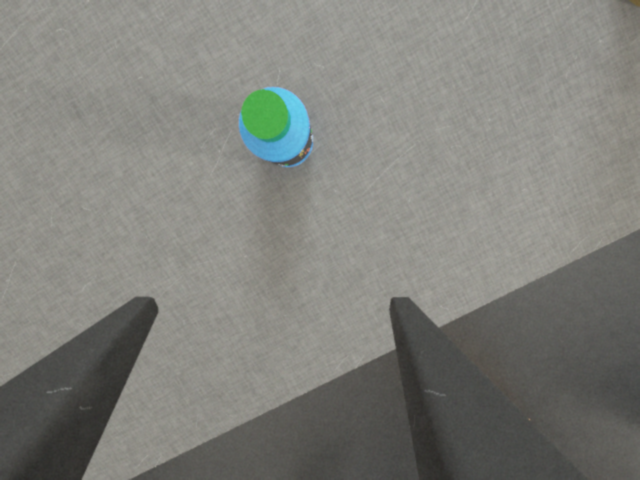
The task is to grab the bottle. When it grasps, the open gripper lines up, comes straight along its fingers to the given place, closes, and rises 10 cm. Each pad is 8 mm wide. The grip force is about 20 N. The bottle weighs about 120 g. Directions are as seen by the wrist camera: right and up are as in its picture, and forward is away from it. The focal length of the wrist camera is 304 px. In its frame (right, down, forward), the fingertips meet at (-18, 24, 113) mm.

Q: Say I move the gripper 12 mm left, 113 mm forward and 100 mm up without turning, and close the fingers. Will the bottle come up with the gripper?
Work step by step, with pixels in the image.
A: Open fingertips: (222, 137) and (339, 136)
Their height above the table: 62 mm
Way in: clear.
The fingers overlap it by 28 mm from their tips.
Width at the pads: 47 mm
Once gripped, the pads press on it about 5° from head-on.
Weight: about 120 g
Center of mass: (279, 131)
The pads can hold that.
Answer: Yes.

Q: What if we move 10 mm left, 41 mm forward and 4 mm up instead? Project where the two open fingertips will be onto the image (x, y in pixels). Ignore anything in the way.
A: (180, 279) and (351, 279)

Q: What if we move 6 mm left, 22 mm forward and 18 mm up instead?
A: (170, 252) and (365, 251)

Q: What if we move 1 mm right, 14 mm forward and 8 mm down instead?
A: (175, 315) and (384, 315)

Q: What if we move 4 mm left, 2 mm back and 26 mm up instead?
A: (142, 234) and (381, 233)
